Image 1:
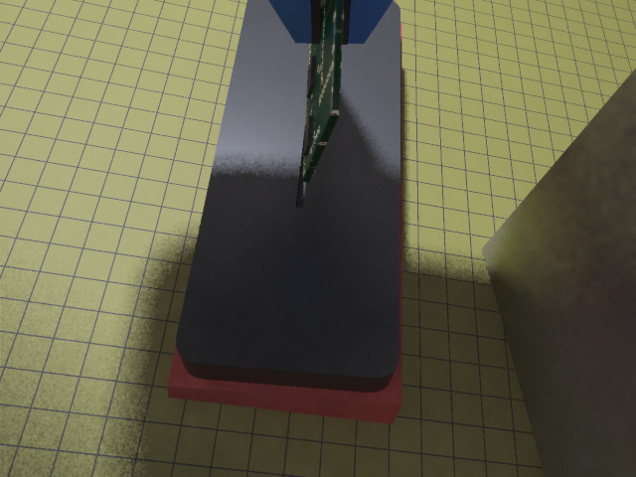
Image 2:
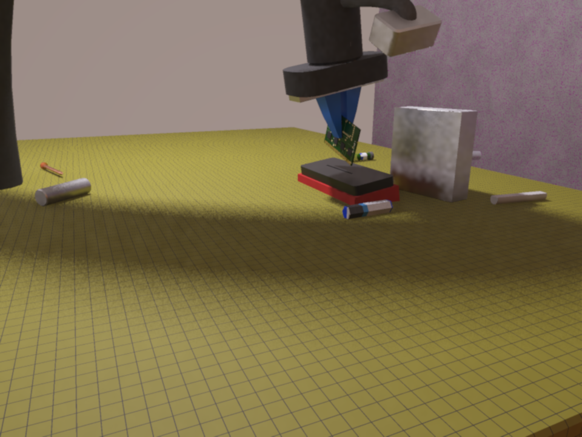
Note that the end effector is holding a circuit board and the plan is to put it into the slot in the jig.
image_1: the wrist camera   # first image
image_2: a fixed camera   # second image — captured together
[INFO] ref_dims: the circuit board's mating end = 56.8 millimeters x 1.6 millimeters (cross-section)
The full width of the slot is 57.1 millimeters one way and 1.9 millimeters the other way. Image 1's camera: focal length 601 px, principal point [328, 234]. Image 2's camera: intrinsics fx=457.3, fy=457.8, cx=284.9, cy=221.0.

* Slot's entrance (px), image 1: [308, 122]
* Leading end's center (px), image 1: [310, 73]
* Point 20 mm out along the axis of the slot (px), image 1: [311, 68]
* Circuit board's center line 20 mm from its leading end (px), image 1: [322, 33]
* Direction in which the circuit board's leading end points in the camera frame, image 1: [-0.15, 0.19, 0.97]
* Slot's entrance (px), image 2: [338, 169]
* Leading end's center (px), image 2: [337, 153]
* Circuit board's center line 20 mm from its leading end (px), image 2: [341, 137]
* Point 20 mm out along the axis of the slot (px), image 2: [337, 152]
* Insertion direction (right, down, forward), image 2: [0.13, 0.93, 0.35]
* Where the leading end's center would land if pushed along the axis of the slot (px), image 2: [338, 169]
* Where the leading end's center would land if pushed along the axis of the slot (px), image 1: [308, 123]
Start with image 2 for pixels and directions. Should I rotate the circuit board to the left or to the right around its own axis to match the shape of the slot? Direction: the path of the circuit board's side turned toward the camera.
Left
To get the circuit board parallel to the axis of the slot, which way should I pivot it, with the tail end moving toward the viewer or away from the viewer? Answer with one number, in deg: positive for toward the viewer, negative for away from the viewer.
-15
